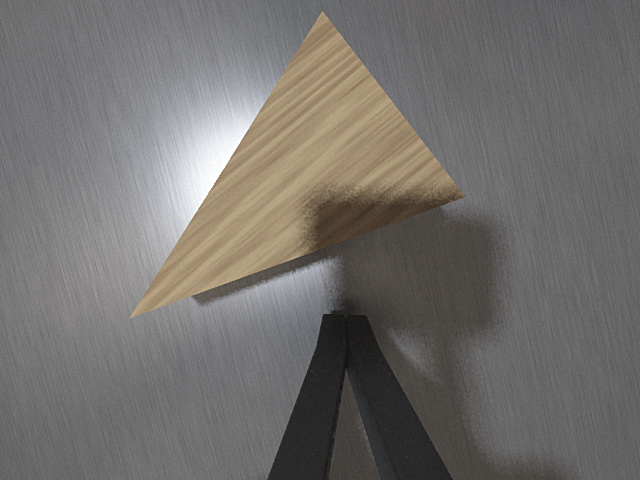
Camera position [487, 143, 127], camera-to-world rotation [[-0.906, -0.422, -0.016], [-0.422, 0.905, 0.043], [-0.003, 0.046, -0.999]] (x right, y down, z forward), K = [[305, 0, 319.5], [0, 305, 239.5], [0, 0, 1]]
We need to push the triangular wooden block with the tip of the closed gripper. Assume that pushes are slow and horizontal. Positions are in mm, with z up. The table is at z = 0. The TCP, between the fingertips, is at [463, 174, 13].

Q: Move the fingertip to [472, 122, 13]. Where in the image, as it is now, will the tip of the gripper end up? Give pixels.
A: [381, 192]

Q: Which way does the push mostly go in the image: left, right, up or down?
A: up

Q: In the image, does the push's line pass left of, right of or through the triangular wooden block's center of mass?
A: Right of it

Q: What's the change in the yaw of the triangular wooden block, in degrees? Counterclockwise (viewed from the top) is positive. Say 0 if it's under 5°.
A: 22
